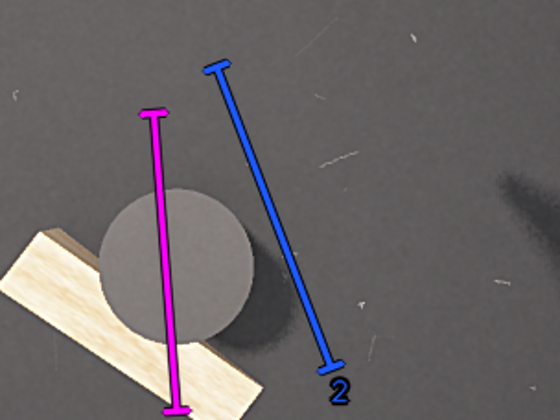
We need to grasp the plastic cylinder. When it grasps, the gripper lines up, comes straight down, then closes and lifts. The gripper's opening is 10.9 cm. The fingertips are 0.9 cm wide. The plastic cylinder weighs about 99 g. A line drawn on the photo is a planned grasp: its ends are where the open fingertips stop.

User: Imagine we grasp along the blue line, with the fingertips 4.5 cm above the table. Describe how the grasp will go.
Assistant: The fingers miss it, and close on air.
